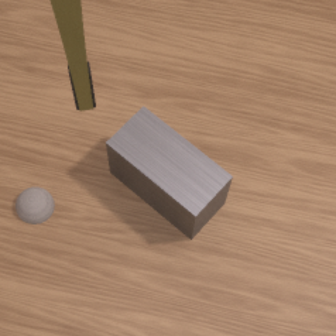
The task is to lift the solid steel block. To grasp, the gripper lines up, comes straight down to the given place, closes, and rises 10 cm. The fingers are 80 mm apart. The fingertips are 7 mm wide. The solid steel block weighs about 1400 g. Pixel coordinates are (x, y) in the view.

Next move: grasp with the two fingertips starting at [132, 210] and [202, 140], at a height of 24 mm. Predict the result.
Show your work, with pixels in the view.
Way in: clear.
The fingers overlap it by 29 mm from their tips.
Width at the pads: 40 mm
Once gripped, the pads press on it head-on.
Weight: about 1400 g
Center of mass: [167, 174], 1 mm horizontally from the middle of where it's gripped
The pads can hold that.
Answer: It's held firmly, and lifts cleanly.
